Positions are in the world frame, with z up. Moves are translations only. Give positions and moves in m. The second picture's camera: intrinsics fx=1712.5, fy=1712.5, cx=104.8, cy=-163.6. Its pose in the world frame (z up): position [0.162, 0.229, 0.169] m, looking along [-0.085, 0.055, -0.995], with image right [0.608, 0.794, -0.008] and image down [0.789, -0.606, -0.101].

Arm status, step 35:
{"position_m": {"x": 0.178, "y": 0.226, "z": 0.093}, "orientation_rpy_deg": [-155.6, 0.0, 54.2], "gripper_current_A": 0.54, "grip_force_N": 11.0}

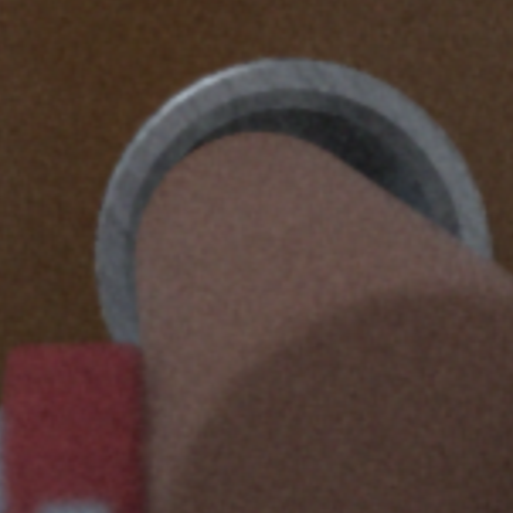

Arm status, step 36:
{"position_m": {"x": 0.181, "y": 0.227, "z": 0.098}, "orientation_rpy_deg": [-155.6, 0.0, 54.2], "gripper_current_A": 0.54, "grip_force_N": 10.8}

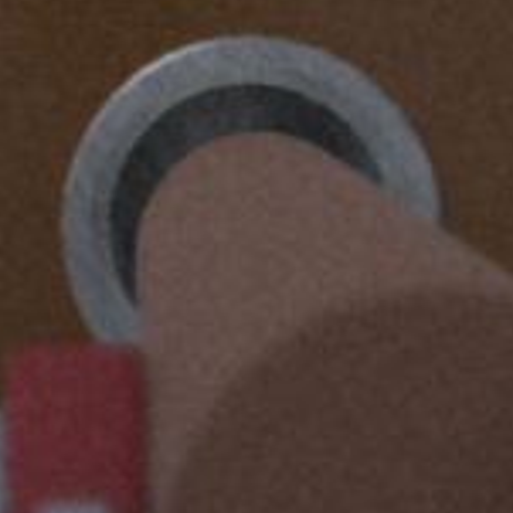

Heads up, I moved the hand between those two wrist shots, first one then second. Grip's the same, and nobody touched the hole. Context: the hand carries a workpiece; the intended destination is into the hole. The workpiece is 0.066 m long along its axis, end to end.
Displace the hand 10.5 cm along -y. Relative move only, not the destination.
{"x": 0.000, "y": -0.105, "z": 0.000}
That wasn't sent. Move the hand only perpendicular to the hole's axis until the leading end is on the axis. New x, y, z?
{"x": 0.180, "y": 0.228, "z": 0.098}
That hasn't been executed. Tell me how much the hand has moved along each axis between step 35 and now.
{"x": 0.003, "y": 0.001, "z": 0.005}
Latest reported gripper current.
0.54 A
